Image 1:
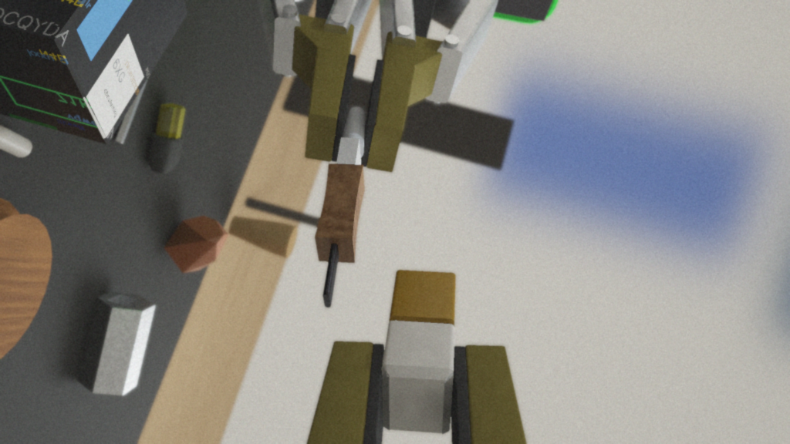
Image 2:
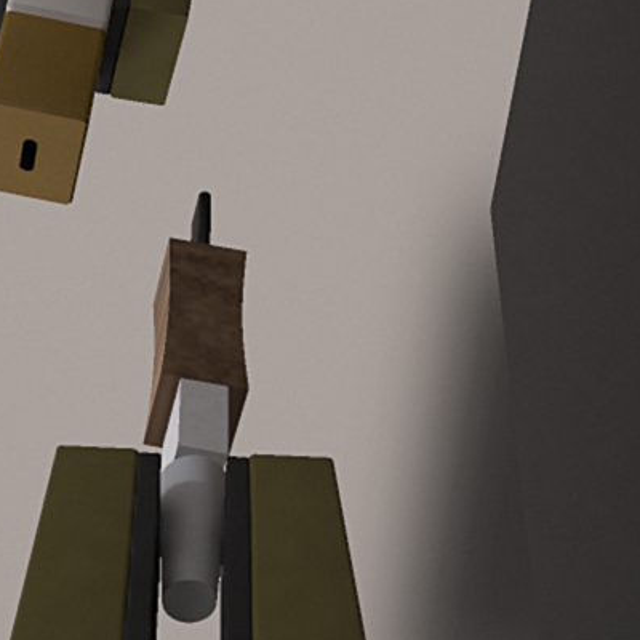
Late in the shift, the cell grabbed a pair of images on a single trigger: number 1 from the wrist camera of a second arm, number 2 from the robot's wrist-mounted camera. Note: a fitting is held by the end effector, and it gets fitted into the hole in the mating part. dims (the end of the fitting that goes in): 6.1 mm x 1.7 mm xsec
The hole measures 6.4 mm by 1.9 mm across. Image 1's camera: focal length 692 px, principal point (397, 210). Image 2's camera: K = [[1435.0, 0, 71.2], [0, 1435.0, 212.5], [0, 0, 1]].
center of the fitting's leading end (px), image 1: (326, 301)
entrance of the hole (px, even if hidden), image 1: (425, 300)
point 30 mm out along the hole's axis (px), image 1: (431, 227)
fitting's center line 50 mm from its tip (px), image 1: (351, 149)
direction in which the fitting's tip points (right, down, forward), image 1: [-0.07, 0.77, -0.63]
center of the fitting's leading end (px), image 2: (201, 209)
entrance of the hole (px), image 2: (28, 155)
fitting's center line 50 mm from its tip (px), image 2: (192, 488)
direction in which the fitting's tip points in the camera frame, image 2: [0.09, -0.56, 0.82]
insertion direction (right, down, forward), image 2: [0.15, -0.78, 0.61]
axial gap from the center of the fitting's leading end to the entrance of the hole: 1.0 mm
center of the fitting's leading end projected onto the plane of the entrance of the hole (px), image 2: (202, 203)
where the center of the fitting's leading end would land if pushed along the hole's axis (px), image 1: (326, 304)
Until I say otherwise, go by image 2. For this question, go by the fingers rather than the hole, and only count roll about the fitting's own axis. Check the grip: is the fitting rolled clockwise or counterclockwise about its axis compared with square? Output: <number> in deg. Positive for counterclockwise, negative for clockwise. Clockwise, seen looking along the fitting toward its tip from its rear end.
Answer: -10
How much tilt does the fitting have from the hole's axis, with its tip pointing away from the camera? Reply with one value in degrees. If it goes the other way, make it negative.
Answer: 18
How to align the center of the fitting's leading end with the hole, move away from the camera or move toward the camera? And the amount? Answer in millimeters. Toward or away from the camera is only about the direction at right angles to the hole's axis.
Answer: toward, 3.8 mm
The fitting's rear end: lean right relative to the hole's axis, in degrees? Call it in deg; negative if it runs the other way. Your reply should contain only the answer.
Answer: 1
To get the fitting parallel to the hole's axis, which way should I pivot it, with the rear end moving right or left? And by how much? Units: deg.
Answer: left, 1°
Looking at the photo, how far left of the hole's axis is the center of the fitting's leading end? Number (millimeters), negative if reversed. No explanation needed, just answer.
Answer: -23.0
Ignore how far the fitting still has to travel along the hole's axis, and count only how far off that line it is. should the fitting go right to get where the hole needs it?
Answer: no
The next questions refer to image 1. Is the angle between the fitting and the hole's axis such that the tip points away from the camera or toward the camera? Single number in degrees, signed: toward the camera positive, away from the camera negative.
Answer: -18
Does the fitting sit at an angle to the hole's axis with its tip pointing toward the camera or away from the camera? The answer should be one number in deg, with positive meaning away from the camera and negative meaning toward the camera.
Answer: 18
